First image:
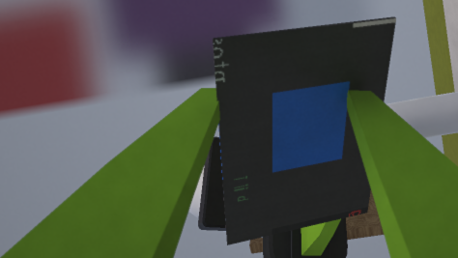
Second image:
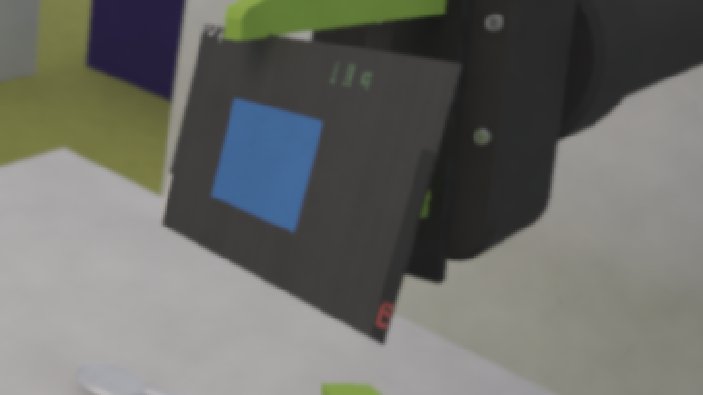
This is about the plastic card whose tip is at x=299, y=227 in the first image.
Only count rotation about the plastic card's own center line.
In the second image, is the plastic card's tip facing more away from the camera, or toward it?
toward

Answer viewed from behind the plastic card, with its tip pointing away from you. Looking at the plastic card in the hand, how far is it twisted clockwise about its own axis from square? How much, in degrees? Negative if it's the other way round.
-15

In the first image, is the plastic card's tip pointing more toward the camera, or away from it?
away

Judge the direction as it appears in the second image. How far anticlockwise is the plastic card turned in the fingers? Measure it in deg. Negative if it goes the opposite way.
-15

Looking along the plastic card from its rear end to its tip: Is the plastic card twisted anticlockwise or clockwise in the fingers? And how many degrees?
anticlockwise, 15°
